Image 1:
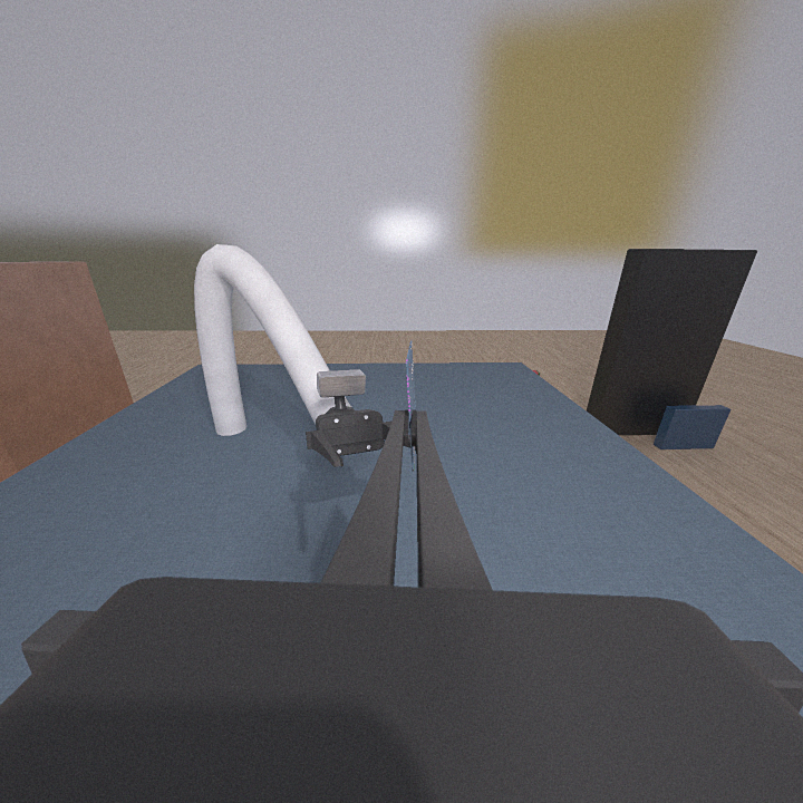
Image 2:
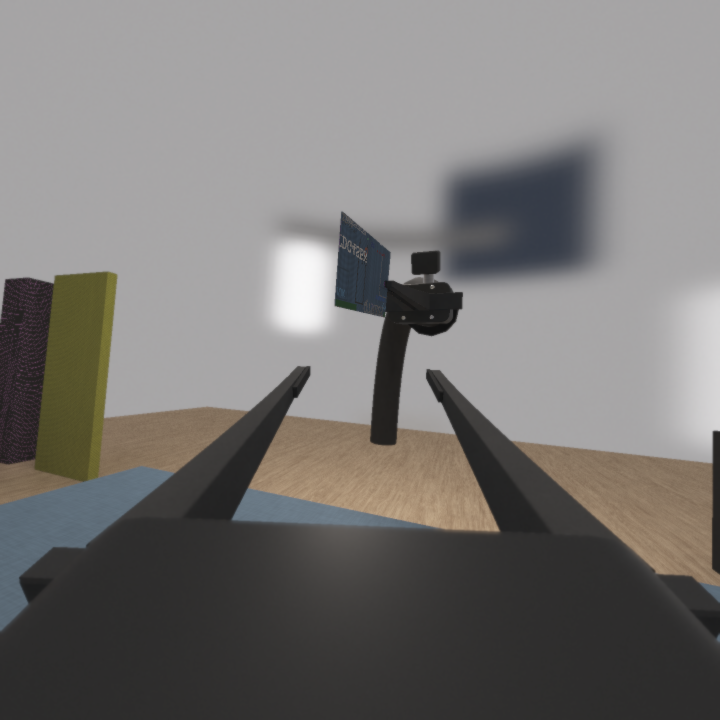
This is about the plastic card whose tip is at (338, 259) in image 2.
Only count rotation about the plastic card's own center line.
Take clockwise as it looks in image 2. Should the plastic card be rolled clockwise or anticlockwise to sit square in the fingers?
anticlockwise
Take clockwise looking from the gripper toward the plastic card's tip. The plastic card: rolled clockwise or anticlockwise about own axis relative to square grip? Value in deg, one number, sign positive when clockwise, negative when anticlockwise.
-5
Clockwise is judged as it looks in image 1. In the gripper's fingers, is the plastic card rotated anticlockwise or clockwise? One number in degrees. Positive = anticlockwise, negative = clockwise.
5
